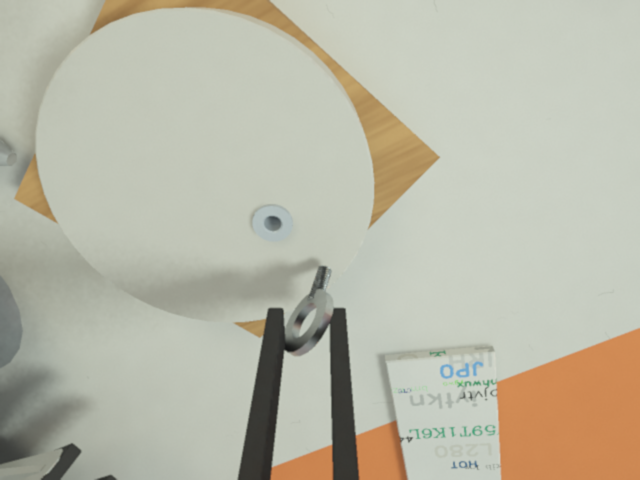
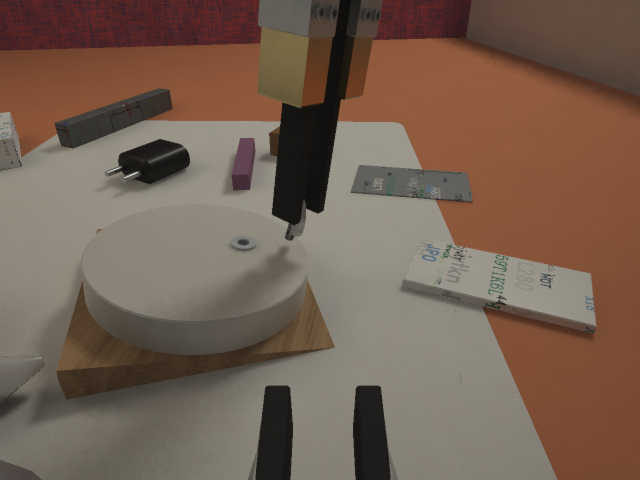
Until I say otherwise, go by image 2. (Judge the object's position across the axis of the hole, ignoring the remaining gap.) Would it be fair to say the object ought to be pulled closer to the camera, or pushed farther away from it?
pulled
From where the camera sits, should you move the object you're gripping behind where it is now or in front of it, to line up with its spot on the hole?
In front
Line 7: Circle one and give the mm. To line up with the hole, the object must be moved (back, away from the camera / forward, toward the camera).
Forward, toward the camera, 3.7 mm
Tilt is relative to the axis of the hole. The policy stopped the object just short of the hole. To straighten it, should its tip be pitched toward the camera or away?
Its tip should be pitched toward the camera.
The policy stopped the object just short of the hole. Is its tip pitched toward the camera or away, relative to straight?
Its tip is pitched away from the camera.
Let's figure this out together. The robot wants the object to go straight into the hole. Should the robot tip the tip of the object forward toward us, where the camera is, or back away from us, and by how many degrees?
Forward toward us, 26 degrees.
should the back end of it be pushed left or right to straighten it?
left
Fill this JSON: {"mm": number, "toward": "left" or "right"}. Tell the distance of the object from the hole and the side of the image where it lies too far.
{"mm": 23.2, "toward": "right"}
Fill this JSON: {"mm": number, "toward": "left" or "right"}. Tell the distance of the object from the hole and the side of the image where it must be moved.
{"mm": 23.2, "toward": "left"}
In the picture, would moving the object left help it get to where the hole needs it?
Yes
